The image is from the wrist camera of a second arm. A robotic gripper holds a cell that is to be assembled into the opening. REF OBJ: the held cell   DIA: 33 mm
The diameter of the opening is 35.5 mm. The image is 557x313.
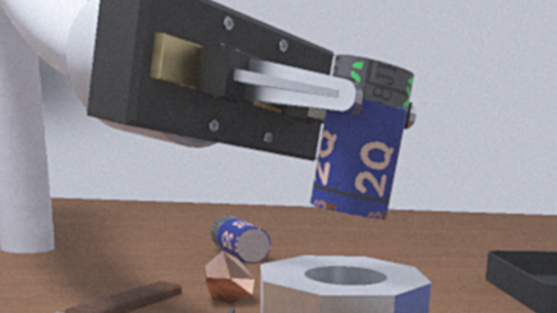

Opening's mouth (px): (345, 275)
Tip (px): (348, 211)
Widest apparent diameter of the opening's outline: 83 px
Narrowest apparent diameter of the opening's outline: 19 px
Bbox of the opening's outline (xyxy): [304, 265, 387, 285]
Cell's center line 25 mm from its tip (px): (359, 152)
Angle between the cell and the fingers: 90 degrees

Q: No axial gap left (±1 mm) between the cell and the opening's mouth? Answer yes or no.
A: No
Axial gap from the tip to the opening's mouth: 26.8 mm
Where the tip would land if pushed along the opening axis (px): (345, 272)

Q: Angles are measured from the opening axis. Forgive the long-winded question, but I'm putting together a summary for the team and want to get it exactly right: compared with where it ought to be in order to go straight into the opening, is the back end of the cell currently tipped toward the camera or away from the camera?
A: Away

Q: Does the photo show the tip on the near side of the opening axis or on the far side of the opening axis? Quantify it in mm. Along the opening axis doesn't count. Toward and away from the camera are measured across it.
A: Can't tell exactly from this view: probably between 1.0 mm to the near side and 10.0 mm to the far side. I'd look again from closer, or from another side.

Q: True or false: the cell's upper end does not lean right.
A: false

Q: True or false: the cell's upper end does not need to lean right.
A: true
